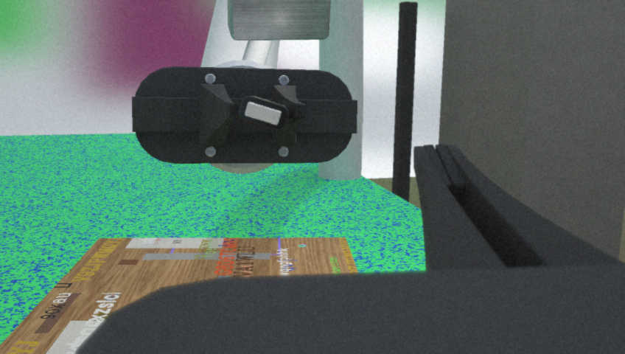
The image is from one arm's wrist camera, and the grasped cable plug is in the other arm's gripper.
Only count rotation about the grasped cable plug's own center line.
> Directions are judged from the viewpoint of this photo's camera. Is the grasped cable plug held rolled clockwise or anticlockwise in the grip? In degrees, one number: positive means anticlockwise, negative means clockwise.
-16.3
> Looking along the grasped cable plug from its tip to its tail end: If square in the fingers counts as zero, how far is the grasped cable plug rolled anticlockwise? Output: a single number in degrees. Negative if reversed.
-16.3
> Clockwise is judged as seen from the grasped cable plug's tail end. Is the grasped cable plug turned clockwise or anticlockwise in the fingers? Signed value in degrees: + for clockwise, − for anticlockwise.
-16.3
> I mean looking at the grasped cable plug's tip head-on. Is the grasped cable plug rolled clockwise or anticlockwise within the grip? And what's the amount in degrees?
clockwise, 16.3°
